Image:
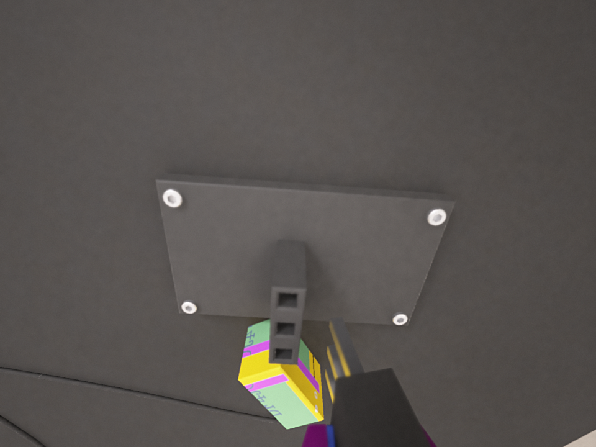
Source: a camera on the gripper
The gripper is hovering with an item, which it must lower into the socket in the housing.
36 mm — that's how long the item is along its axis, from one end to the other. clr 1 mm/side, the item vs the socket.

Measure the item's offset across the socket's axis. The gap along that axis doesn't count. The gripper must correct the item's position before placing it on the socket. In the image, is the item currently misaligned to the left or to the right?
To the right

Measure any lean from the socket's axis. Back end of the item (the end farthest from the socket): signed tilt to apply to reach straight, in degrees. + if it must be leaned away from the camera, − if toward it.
-1.6°

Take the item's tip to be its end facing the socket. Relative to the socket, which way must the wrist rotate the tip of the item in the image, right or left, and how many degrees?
Right, 10.3 degrees

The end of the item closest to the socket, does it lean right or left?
It leans left.

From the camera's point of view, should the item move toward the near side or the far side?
Toward the near side.

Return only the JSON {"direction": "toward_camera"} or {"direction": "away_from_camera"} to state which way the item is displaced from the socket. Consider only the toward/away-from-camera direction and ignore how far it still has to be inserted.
{"direction": "away_from_camera"}

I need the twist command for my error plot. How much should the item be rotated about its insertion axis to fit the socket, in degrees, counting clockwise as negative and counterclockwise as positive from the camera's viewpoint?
-4.4°
